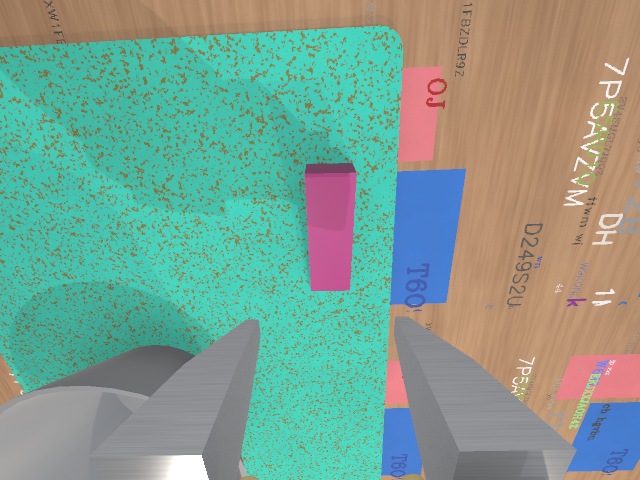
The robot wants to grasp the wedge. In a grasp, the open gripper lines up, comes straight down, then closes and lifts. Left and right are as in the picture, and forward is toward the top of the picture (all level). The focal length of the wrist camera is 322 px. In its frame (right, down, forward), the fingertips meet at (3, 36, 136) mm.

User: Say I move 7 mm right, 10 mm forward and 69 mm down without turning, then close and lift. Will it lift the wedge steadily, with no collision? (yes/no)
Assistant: yes

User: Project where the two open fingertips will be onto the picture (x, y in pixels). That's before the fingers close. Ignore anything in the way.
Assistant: (289, 238) and (383, 235)

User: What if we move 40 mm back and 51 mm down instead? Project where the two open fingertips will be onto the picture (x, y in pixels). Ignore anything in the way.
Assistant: (278, 324) and (371, 323)

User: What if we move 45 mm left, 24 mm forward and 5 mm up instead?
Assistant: (134, 285) and (284, 281)
